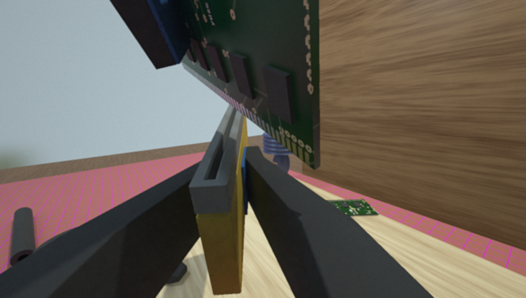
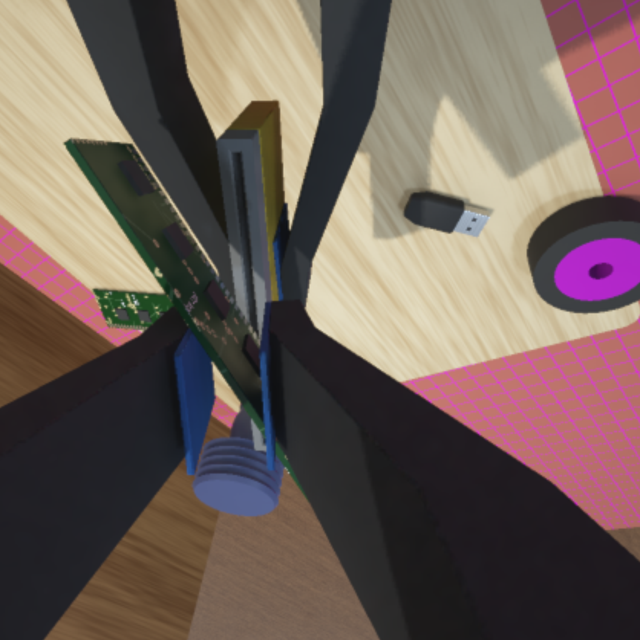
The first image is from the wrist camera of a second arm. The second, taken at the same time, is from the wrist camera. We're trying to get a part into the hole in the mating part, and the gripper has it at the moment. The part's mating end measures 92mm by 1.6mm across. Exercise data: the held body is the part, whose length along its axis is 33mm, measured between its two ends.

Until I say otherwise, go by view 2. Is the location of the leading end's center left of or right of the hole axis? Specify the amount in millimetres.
2.8 mm left

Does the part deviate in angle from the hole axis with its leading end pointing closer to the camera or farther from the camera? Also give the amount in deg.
20° farther

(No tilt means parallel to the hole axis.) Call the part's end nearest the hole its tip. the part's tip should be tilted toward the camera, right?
yes

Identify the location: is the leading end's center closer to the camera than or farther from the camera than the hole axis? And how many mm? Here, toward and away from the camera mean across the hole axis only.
9.2 mm closer

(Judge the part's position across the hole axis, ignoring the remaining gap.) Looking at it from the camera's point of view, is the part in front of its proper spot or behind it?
front

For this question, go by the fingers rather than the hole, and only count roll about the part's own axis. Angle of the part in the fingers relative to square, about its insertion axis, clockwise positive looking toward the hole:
-28°

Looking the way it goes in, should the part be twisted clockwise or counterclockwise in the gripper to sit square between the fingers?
It should be twisted clockwise in the gripper.

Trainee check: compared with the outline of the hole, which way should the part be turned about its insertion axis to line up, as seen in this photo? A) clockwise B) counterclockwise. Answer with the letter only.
A

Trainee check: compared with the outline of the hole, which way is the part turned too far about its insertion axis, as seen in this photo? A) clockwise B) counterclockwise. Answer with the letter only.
B

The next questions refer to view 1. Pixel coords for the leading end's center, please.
(223, 97)

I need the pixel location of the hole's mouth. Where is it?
(231, 119)

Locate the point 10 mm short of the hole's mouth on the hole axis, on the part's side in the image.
(228, 94)

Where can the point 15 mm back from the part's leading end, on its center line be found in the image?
(208, 54)

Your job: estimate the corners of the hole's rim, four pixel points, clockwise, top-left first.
(236, 99), (239, 98), (216, 173), (207, 174)

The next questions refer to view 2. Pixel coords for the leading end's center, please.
(243, 320)

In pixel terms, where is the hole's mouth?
(253, 325)

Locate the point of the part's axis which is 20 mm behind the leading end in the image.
(236, 351)

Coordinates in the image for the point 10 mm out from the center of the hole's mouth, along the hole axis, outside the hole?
(245, 350)

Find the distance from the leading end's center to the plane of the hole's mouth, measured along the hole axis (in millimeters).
10.7

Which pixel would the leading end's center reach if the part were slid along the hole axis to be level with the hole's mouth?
(252, 295)

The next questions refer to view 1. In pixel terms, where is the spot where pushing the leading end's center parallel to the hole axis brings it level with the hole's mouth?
(227, 126)

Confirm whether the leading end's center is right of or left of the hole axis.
Left

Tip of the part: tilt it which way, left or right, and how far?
12° to the left

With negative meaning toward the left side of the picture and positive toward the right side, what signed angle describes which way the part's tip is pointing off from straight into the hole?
+12°
